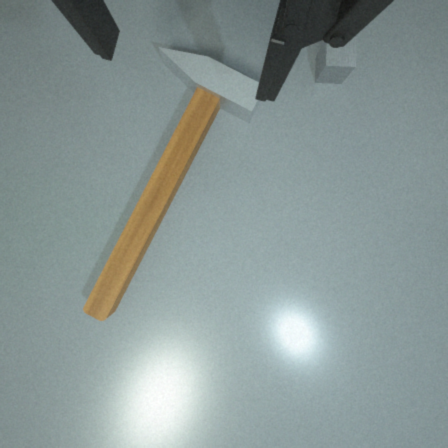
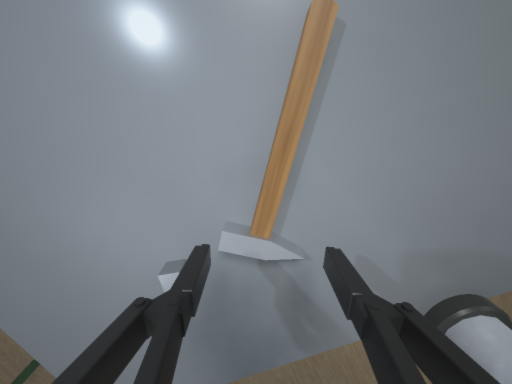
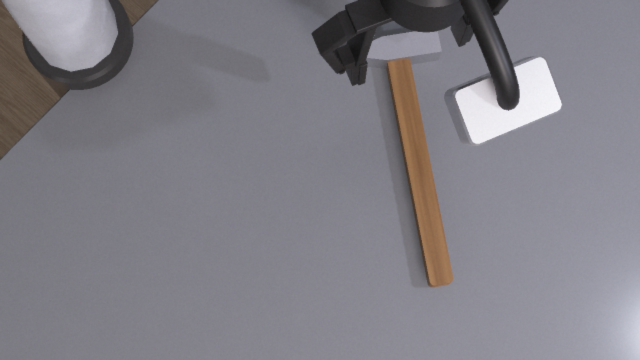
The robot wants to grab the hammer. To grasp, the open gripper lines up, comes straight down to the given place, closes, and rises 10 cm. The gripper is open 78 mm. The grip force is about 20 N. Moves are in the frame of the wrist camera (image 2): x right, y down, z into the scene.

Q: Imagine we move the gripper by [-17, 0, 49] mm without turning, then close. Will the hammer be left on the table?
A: Yes.
